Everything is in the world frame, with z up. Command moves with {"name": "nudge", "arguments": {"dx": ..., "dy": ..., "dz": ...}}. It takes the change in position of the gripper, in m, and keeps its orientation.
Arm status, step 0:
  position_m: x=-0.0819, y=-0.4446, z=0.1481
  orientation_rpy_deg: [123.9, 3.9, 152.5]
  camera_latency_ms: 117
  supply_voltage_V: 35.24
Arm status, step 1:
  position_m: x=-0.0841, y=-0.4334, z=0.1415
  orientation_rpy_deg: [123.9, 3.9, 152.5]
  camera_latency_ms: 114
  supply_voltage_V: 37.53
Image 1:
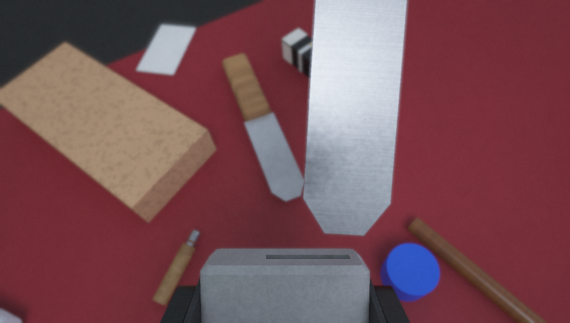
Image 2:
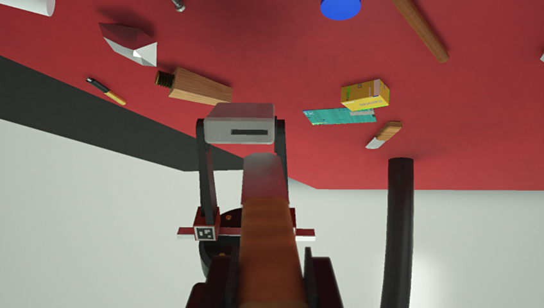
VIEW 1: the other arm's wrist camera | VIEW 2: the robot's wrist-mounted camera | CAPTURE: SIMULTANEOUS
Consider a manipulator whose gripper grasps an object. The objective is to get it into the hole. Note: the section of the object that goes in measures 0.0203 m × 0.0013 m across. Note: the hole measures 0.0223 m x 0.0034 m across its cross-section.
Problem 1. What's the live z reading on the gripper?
0.1415 m

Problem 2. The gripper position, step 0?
x=-0.0819, y=-0.4446, z=0.1481
